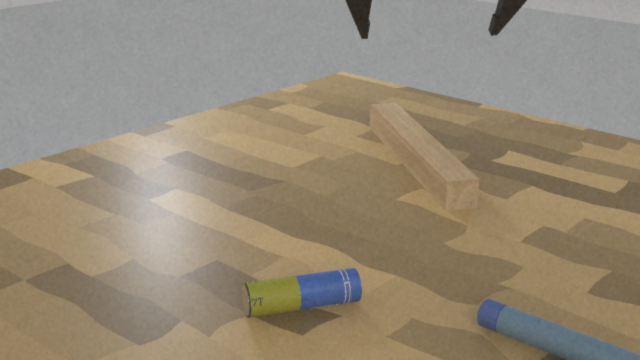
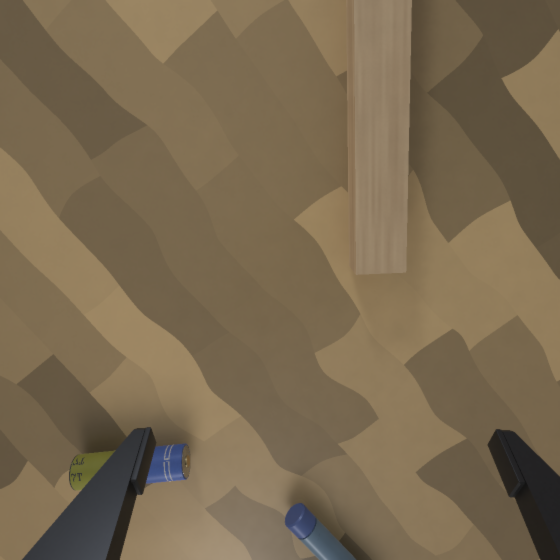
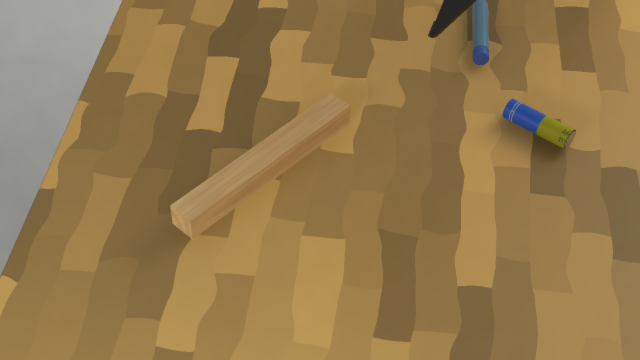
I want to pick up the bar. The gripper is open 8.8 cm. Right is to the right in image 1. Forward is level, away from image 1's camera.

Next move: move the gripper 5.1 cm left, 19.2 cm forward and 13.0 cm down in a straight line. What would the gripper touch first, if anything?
The bar
